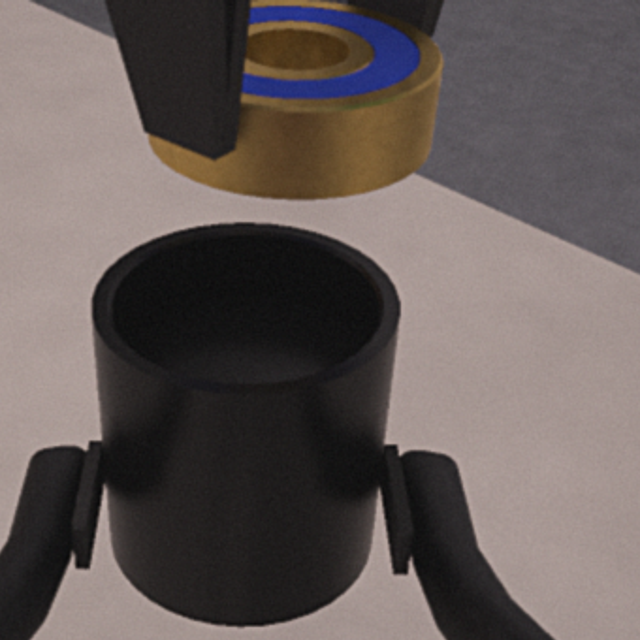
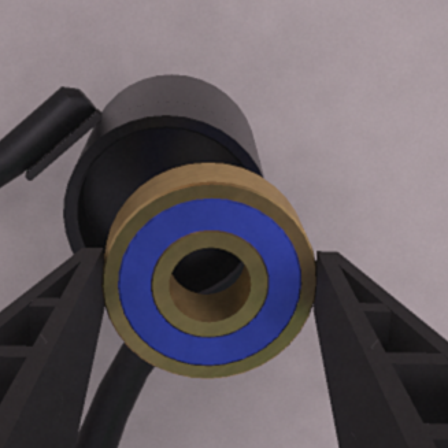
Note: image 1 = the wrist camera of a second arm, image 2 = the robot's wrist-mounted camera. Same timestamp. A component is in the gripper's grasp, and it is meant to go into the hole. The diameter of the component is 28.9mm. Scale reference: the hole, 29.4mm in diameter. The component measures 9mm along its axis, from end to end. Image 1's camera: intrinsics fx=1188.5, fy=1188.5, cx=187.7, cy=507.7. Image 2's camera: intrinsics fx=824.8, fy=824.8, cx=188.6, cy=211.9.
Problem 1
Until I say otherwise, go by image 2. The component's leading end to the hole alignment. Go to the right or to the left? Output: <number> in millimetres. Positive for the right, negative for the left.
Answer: -6.2
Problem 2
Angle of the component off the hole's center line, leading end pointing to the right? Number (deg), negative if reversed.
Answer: -2
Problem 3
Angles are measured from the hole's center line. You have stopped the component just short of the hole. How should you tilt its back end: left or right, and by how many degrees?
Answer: Left, 2°
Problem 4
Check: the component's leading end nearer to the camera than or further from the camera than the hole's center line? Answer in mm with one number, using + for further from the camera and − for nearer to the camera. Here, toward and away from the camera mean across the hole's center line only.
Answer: 0.1
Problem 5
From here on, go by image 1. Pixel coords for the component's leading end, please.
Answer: [288, 134]
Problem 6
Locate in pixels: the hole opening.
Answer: [245, 300]
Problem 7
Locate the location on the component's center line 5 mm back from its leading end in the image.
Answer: [291, 86]
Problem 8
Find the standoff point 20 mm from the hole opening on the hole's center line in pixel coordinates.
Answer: [248, 126]
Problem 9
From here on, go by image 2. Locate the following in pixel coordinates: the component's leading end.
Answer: [206, 259]
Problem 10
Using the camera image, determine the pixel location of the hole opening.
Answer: [167, 217]
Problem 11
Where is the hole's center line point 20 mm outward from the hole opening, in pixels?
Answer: [162, 266]
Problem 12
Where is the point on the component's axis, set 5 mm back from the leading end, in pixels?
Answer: [208, 274]
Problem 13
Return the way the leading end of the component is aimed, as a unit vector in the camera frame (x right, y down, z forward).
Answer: [-0.03, -0.34, 0.94]
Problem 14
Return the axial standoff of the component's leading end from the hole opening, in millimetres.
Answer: 17.0 mm
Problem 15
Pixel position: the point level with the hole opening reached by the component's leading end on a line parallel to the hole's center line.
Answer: [205, 218]
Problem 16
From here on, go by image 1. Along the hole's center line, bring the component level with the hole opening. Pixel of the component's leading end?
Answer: [282, 277]
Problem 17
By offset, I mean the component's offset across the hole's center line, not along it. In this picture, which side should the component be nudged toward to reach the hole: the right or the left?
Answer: It should be nudged toward the left.
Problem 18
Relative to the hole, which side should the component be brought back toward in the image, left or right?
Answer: Left
